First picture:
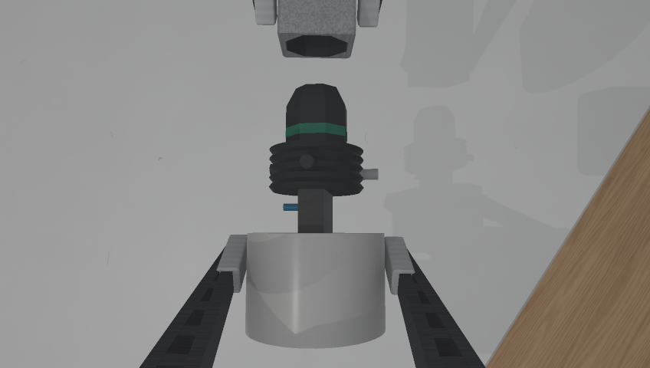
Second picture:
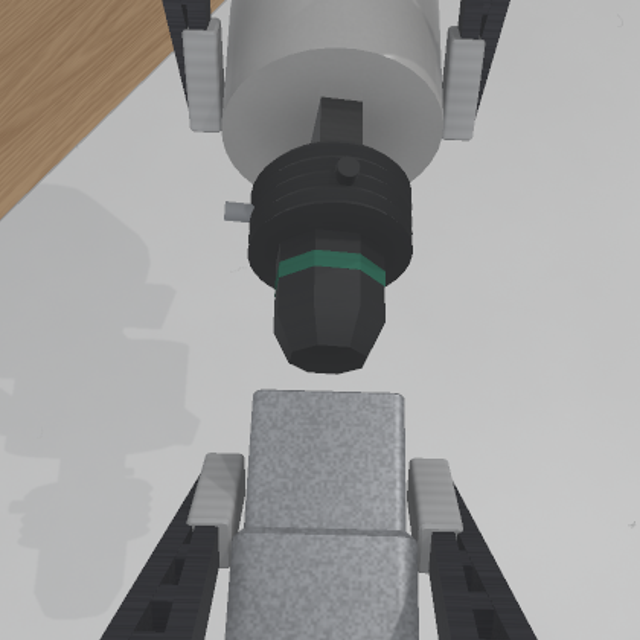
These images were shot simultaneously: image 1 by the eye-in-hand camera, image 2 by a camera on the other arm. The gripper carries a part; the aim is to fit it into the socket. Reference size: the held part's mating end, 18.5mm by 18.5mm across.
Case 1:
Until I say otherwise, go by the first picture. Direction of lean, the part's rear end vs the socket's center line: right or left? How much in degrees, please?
Right, 1 degree
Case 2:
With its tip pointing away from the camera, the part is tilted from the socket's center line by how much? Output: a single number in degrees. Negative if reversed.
4
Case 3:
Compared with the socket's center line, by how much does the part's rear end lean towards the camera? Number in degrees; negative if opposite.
4
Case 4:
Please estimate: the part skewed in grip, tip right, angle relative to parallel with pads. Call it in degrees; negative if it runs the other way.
-1
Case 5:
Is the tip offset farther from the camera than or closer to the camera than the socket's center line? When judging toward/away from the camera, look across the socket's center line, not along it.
Farther
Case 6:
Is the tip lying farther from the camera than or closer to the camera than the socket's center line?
Farther
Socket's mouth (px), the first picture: x=316, y=46
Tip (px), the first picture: x=317, y=90
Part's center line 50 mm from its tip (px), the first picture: x=316, y=247
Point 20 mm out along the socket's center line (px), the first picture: x=315, y=110
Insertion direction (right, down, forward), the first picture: [0.01, -1.00, 0.03]
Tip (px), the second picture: x=327, y=360
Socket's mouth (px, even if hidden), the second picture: x=328, y=419
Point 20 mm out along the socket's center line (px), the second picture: x=331, y=310
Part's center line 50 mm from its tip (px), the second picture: x=332, y=118
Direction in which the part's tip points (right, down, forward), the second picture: [-0.01, 0.93, -0.37]
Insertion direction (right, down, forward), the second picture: [-0.02, 0.90, -0.44]
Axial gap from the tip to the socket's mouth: 13 mm
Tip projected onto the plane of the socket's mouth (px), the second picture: x=325, y=429
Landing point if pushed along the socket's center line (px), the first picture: x=317, y=51
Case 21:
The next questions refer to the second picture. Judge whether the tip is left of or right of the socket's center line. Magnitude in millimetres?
0 mm
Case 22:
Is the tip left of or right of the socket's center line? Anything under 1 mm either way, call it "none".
none
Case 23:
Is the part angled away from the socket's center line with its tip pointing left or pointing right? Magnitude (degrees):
Right, 1 degree
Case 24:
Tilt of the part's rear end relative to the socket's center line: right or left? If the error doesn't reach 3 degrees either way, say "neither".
neither
